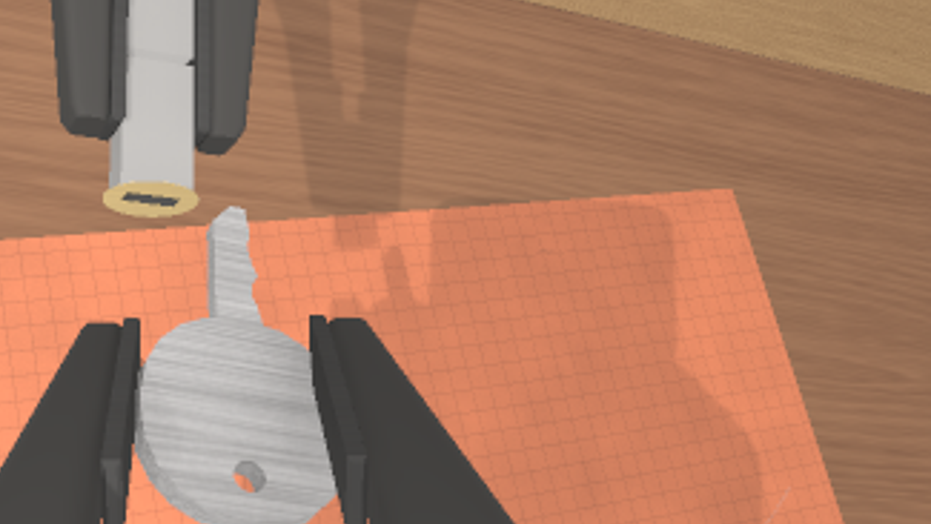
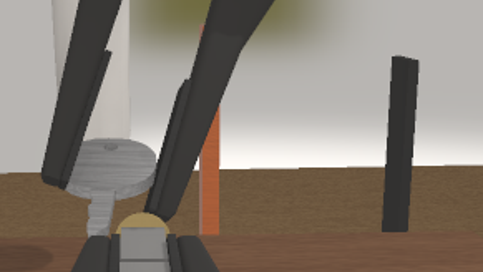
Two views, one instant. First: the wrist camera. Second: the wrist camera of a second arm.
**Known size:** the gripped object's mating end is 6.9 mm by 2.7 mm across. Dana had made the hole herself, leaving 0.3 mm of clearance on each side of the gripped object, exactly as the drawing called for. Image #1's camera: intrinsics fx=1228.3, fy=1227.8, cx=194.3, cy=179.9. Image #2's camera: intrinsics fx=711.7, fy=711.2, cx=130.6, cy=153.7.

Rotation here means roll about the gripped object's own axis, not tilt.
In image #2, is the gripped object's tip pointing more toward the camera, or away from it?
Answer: Toward

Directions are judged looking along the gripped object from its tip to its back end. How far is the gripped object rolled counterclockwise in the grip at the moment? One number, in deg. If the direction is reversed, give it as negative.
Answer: 20
